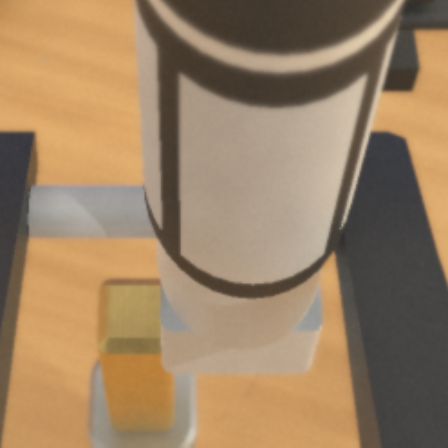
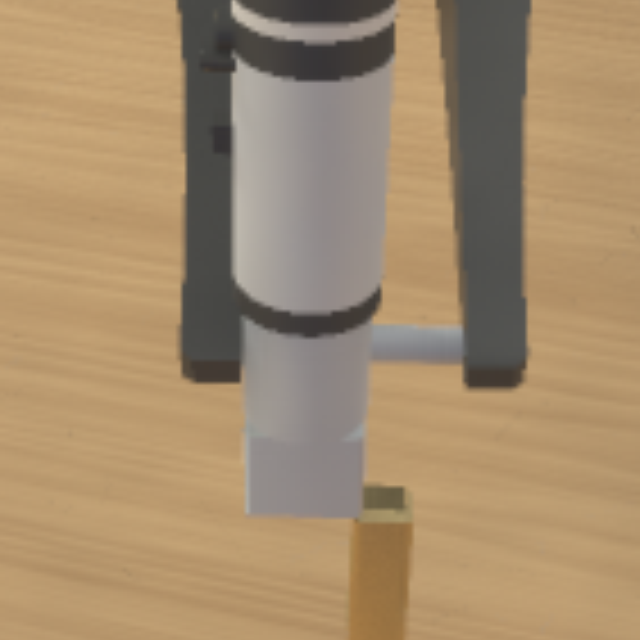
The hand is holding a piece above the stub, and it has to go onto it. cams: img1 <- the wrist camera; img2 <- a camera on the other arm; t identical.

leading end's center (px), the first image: [234, 300]
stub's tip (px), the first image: [134, 311]
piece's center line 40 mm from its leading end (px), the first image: [259, 42]
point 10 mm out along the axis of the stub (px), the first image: [130, 265]
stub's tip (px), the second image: [383, 497]
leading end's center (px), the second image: [304, 485]
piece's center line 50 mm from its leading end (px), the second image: [313, 14]
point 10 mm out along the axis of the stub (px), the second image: [388, 419]
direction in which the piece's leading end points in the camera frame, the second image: [-0.04, 0.79, 0.62]
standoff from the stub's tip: 2 mm
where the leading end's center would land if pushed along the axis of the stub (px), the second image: [303, 497]
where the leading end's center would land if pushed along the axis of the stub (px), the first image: [233, 307]
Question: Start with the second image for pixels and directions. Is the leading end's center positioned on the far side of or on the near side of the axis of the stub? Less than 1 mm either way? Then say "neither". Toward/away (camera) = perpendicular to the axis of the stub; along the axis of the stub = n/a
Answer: neither
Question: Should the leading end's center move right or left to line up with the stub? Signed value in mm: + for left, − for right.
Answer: -8
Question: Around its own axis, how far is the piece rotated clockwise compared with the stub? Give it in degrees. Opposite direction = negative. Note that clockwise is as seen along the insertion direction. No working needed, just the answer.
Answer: 0
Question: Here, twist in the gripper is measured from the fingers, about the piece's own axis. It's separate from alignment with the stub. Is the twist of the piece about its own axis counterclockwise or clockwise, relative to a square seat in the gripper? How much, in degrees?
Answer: 0°
